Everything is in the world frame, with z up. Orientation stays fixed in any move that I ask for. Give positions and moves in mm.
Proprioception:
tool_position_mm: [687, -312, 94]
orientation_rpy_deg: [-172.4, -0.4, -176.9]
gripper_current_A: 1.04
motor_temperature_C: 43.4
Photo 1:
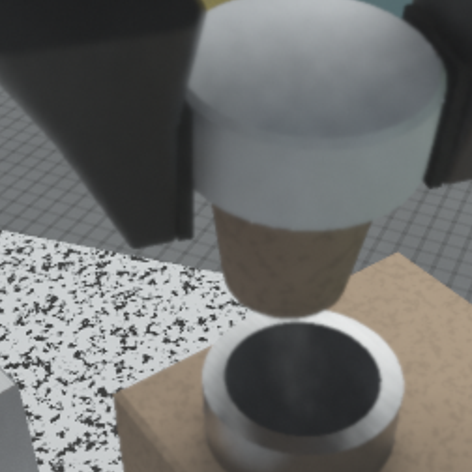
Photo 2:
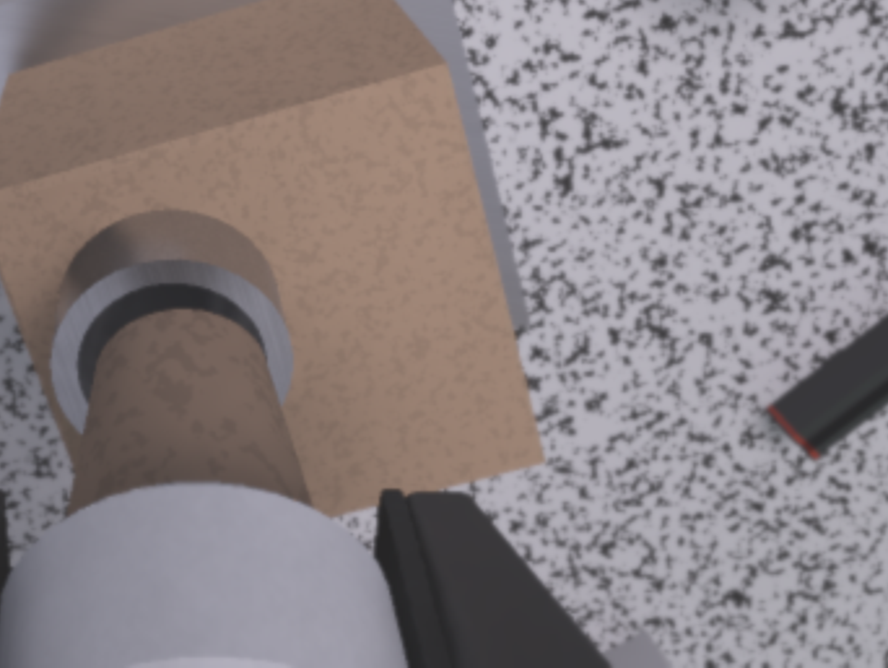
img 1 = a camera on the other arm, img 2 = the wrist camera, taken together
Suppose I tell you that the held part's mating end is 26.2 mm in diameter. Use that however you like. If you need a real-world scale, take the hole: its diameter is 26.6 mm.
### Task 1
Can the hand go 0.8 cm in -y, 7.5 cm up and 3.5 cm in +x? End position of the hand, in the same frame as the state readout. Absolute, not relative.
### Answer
[722, -320, 169]
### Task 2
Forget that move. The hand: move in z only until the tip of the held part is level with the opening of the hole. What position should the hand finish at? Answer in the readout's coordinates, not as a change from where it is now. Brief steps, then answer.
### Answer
Now at [687, -312, 94]
Move by [0, 0, -14]
x: 687 + 0 = 687
y: -312 + 0 = -312
z: 94 - 14 = 80
Answer: [687, -312, 80]
